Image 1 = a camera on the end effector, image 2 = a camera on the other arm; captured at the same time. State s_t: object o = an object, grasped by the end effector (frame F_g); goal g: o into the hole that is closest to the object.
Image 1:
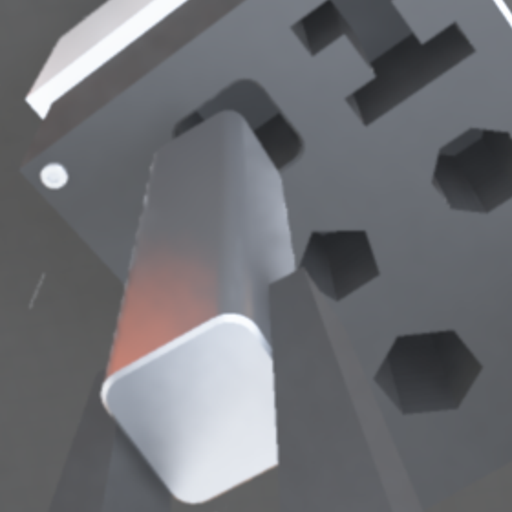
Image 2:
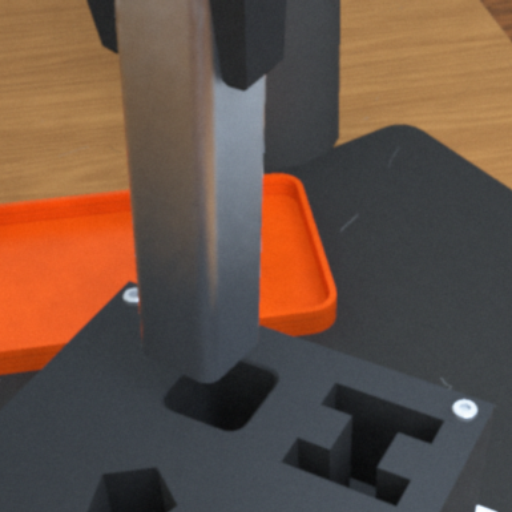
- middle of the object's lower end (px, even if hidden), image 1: [217, 170]
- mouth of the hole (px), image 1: [238, 141]
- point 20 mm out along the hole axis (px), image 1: [240, 180]
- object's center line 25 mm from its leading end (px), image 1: [216, 218]
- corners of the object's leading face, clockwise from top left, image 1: [150, 155], [233, 106], [283, 185], [201, 232]
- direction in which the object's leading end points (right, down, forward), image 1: [0.01, -0.31, 0.95]
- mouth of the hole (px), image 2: [220, 388]
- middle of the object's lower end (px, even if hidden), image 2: [200, 345]
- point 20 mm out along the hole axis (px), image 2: [213, 323]
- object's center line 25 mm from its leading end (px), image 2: [198, 255]
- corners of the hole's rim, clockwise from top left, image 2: [204, 346], [282, 373], [237, 433], [156, 403]
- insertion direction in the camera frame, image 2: [0.01, 0.70, 0.72]
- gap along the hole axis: 10.6 mm
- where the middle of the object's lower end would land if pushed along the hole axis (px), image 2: [204, 378]
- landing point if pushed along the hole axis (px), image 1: [217, 150]
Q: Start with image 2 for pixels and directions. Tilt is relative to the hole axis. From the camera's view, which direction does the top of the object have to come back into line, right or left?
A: Left
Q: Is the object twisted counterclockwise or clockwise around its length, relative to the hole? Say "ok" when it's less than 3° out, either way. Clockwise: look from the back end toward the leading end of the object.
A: clockwise
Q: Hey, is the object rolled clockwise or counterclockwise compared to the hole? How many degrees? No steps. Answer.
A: 6° clockwise
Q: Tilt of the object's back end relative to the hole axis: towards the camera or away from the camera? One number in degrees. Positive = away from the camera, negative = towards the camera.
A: 1
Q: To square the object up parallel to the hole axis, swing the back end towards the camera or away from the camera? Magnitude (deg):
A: 1° towards
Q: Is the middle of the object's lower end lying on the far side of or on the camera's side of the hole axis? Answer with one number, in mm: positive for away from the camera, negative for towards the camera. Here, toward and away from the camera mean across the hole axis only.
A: 3.6
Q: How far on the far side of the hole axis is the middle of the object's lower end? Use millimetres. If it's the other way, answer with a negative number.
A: 3.6
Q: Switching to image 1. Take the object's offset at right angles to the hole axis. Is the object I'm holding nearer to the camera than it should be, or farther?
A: It's farther than it should be.
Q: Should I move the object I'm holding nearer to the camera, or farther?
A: I should move it nearer.
